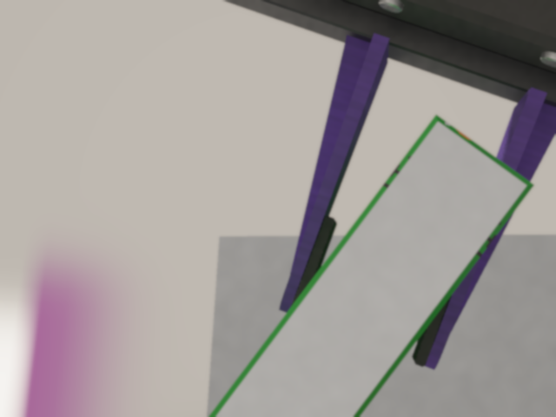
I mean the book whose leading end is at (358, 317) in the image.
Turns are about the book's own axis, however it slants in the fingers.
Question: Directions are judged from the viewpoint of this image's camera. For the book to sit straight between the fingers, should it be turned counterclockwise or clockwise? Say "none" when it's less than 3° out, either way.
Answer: Counterclockwise
